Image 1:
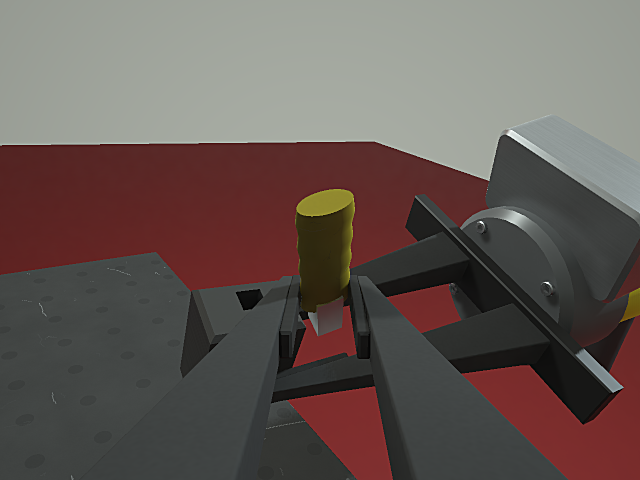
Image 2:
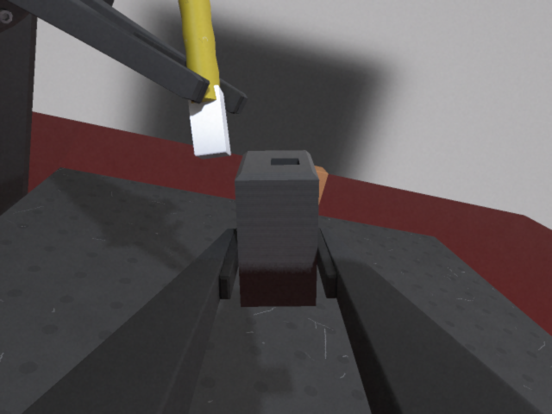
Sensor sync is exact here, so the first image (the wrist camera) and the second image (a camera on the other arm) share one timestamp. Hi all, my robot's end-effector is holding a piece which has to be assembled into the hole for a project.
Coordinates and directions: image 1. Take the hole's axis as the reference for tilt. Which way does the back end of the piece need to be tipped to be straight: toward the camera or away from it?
The back end needs to be tipped away from the camera.
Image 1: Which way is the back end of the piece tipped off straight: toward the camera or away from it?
The back end is tipped toward the camera.
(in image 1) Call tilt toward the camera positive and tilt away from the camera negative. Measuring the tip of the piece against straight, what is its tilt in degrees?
-17°
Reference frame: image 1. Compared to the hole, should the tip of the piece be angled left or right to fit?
Left.
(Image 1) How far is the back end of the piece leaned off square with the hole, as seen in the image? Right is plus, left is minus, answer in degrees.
-12°
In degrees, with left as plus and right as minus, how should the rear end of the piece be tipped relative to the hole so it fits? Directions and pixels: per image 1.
-12°
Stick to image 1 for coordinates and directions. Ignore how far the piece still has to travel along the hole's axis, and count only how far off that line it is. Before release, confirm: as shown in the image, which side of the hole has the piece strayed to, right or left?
Right
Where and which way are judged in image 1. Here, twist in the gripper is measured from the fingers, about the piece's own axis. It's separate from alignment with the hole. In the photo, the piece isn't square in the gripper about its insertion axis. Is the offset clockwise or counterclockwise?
Counterclockwise
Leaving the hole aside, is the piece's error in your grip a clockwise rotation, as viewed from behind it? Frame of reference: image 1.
No
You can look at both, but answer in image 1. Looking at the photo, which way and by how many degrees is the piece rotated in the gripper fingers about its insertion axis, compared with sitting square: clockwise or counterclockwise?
counterclockwise, 24°
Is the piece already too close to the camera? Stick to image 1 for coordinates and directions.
Yes
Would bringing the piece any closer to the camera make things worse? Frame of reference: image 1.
Yes
